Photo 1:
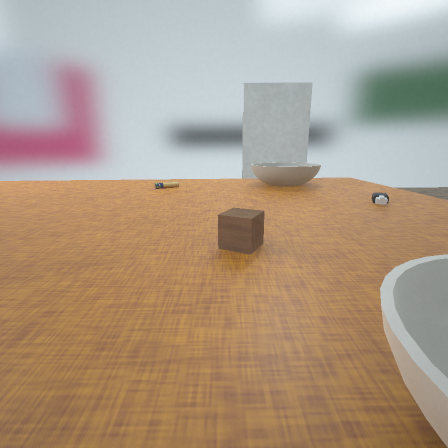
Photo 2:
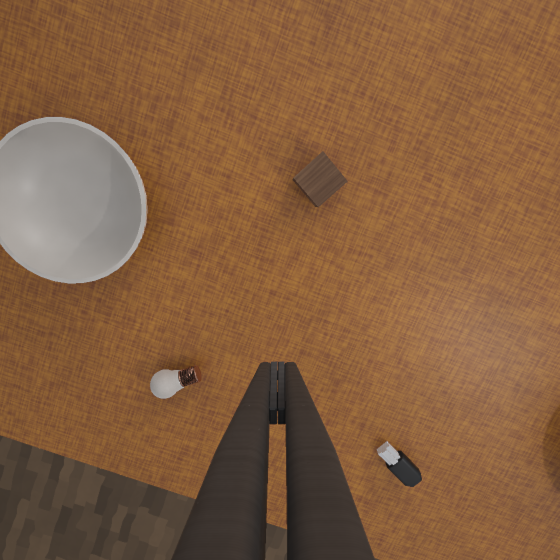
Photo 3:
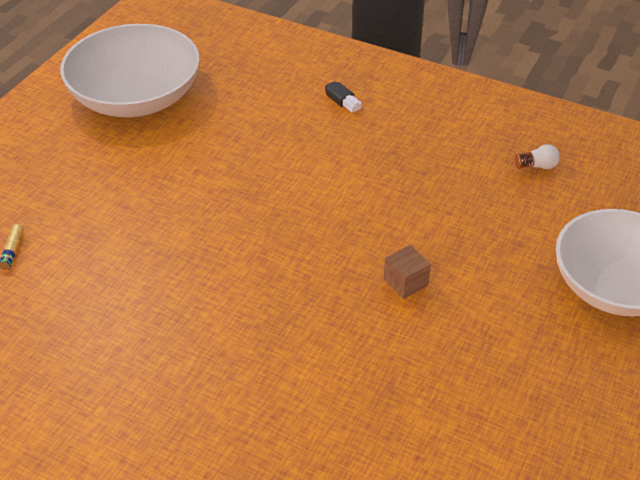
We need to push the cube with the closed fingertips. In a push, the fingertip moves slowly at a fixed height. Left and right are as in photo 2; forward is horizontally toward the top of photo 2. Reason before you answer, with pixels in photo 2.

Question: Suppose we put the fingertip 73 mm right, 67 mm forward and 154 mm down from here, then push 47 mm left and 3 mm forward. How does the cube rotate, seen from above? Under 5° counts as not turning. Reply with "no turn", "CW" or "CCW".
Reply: Center of mass: [318, 180]
Path: [384, 183] to [317, 179]
The line of the push goes through the center of mass.
That leaves almost no lever to turn it.
Answer: no turn
